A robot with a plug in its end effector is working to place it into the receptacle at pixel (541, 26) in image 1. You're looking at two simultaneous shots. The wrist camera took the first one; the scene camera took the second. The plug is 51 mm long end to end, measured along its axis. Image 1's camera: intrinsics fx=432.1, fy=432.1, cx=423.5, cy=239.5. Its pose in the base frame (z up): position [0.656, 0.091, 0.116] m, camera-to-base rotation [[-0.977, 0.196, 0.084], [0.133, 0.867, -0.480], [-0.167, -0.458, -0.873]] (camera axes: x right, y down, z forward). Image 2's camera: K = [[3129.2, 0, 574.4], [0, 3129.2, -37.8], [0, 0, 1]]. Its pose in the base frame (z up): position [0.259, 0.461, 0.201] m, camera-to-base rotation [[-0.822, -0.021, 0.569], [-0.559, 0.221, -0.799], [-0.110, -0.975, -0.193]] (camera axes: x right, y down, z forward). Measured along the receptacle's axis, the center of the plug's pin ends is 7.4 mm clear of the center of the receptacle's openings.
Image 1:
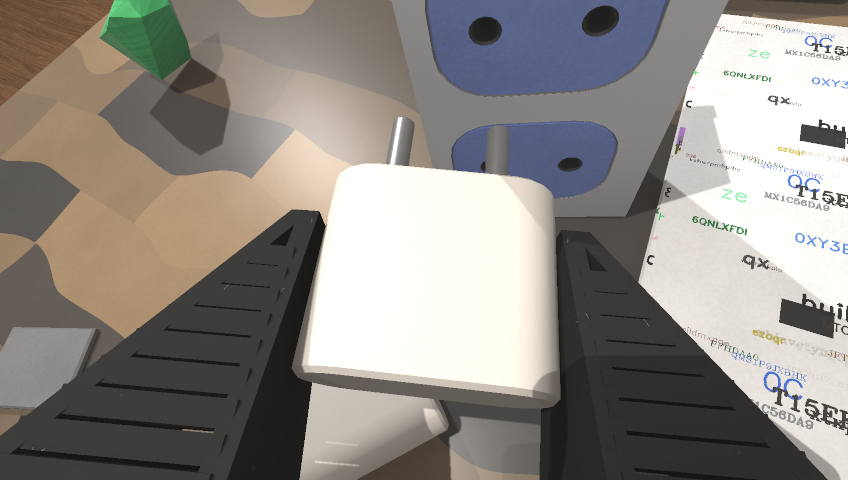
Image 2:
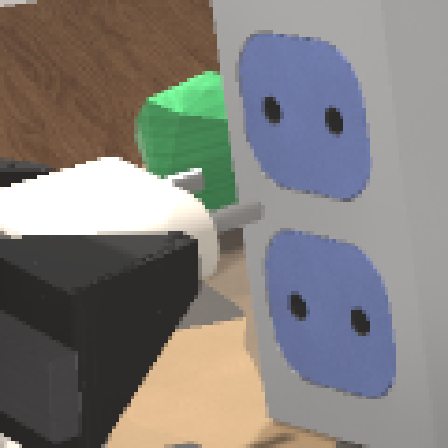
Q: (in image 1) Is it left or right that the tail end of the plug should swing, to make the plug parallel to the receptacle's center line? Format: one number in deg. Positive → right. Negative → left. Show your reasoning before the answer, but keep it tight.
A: Tip at [451, 126]
50 mm back along its center line: [424, 384]
If it were straight, that would be at [430, 385]
The difference has a component of 6.2 px left
At about 6.64 px/mm, that's 6.2 / 6.64 = 0.9 mm
Its tail end leans asin(0.9 / 50) = 1° that way, so its tip points right
=> 1
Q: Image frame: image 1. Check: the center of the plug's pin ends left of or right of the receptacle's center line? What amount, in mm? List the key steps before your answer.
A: Tip at [451, 126], receptacle at [541, 26]
Gap along the axis ≈ 7.4 mm
Pushed straight in, it lands at [453, 99]
Its miss has a component of 85.2 px left
Scale that way ≈ 5.34 px/mm
Offset = 85.2 / 5.34 = 16.0 mm
=> 16.0 mm left
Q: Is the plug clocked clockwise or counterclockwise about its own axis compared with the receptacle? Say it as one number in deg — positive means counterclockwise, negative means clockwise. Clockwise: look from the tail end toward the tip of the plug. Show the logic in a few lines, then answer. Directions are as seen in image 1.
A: Across its tip, its midline runs from [394, 121] to [508, 131]
Matched to the receptacle, that would run from [395, 128] to [509, 124]
So it's rolled about 10° clockwise
=> -10
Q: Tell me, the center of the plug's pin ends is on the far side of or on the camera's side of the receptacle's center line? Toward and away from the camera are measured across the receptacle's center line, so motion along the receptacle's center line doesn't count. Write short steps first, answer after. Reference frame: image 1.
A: Image 1: tip at [451, 126], receptacle at [541, 26]
Image 2: tip at [228, 193], receptacle at [302, 115]
Let g be the gap along the axis, d the offset away from image 1's camera, and s the offset to the right in image 1
s ≈ -16.0 mm
In image 1 it looks 15.2 mm out along the axis: 0.61 g + 0.78 d + 0.12 s = 15.2
In image 2 it looks 10.0 mm across the axis (down is positive): 0.94 d + 0.33 s = 10.0
Solving: g = 7.3 mm, d = 16.3 mm
=> Far side
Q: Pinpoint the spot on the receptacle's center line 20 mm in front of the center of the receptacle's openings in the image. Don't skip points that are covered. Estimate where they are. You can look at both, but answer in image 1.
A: [545, 115]
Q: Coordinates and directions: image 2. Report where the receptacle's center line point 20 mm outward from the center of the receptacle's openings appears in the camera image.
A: [217, 142]
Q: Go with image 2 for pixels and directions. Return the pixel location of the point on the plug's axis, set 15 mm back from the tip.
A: [163, 214]
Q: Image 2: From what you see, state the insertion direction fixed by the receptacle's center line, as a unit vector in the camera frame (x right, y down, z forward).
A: [0.73, -0.21, 0.65]
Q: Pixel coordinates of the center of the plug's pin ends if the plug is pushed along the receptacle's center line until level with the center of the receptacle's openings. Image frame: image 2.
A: [259, 183]
